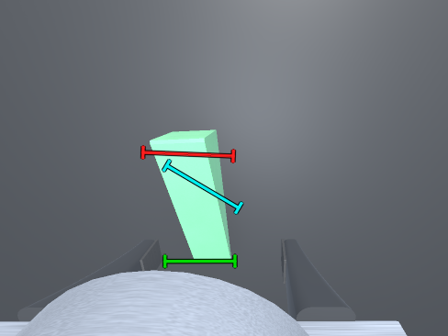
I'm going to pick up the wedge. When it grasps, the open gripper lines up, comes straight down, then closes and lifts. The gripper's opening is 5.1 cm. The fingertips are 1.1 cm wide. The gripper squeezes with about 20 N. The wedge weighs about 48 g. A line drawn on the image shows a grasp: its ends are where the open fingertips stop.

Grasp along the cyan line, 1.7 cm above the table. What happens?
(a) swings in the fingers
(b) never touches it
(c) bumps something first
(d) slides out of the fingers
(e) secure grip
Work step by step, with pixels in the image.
Open fingertips: (166, 165) and (238, 207)
Way in: a finger hits the wedge at (157, 162).
Answer: c
